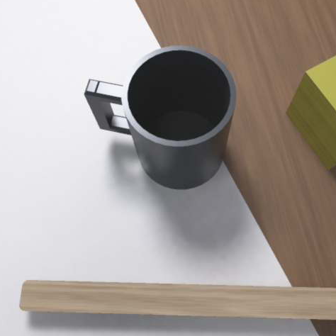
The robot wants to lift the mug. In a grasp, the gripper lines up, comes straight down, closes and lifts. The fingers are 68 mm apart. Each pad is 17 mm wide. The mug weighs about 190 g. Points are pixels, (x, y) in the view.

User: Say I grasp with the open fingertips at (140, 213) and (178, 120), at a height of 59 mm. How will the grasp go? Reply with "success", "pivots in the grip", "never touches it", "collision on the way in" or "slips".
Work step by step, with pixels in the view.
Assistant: Way in: clear.
The fingers overlap it by 28 mm from their tips.
Width at the pads: 4 mm
Once gripped, the pads press on it head-on.
Weight: about 190 g
Center of mass: (171, 126), 33 mm horizontally from the middle of where it's gripped
The pads can hold that.
Answer: success
